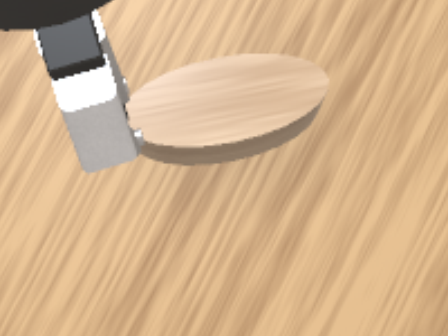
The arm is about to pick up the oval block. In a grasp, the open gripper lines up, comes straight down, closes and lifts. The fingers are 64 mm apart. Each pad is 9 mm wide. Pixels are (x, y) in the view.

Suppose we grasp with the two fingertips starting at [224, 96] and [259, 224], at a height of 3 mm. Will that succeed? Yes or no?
No
